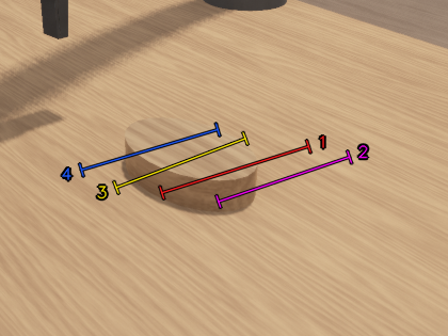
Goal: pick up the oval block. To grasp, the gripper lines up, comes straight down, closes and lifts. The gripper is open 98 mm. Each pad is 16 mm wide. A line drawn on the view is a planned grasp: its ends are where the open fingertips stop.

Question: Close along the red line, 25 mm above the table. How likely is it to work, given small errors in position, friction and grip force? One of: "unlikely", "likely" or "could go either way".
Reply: unlikely
